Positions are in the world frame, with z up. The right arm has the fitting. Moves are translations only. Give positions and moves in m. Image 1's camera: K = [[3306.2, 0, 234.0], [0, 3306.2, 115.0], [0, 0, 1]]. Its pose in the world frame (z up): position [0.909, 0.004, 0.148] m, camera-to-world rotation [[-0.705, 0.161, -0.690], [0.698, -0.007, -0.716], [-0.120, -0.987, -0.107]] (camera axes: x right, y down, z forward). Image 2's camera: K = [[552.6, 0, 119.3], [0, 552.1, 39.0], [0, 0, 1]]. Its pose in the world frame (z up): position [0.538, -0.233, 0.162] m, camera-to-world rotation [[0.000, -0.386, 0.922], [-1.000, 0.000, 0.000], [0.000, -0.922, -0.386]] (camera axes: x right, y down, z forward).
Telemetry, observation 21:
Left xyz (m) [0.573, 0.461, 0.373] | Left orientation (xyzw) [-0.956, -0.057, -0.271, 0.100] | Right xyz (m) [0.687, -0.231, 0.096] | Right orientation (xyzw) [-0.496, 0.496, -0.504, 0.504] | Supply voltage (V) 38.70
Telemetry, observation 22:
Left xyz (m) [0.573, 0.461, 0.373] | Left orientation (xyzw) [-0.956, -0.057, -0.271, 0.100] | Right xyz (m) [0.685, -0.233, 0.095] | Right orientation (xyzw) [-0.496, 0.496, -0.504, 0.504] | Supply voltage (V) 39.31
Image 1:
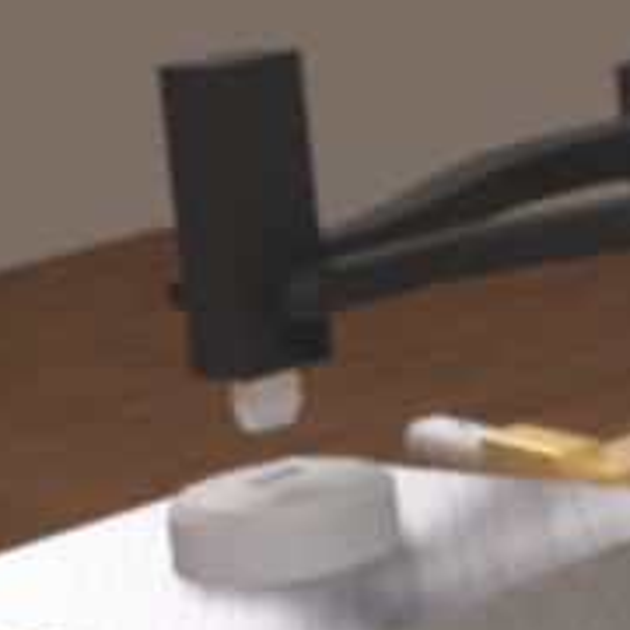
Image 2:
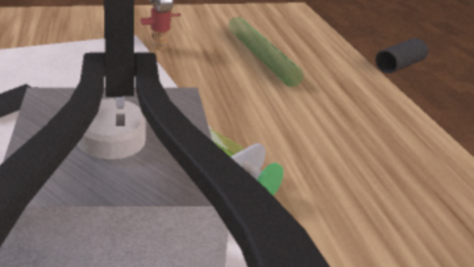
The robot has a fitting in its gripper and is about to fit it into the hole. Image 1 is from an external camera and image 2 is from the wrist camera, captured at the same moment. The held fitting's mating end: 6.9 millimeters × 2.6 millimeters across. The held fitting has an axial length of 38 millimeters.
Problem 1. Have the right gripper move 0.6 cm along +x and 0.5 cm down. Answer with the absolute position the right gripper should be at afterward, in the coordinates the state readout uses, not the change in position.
[0.691, -0.233, 0.090]

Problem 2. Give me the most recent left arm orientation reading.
[-0.956, -0.057, -0.271, 0.100]
